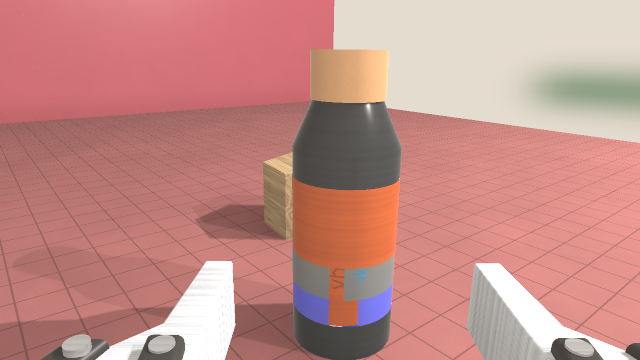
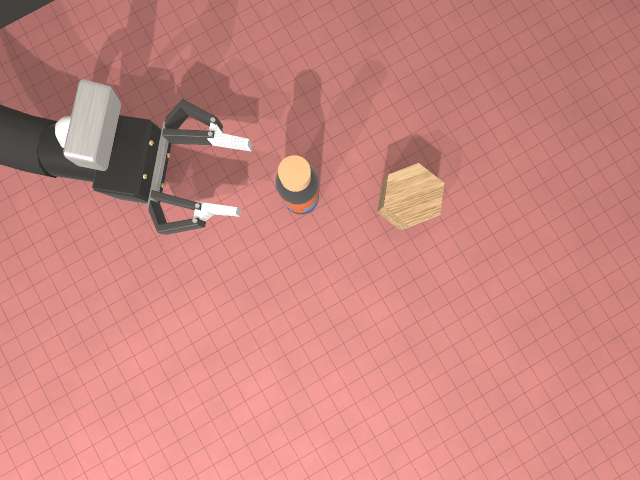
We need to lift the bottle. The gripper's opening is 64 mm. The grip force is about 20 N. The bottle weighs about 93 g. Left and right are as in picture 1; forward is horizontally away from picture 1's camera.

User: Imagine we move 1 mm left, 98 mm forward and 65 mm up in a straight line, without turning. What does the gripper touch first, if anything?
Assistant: Nothing
